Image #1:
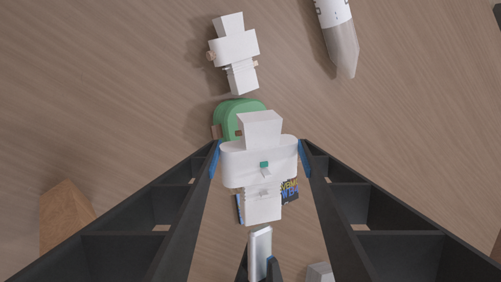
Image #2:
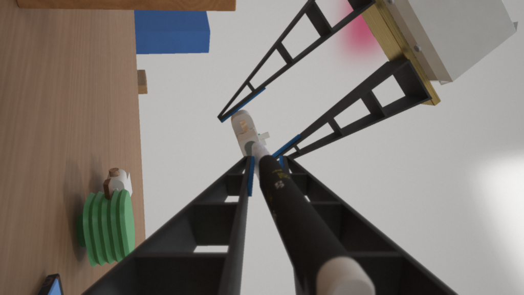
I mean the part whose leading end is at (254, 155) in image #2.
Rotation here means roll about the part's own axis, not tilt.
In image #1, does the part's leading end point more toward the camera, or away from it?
Away
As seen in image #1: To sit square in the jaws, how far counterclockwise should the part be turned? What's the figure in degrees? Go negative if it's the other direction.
-17
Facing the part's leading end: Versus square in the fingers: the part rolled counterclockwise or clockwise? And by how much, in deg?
17° clockwise
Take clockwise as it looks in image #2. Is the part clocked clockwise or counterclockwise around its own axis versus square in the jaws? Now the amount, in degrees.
17° clockwise
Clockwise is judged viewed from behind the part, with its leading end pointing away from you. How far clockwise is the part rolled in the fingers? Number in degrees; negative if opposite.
-17
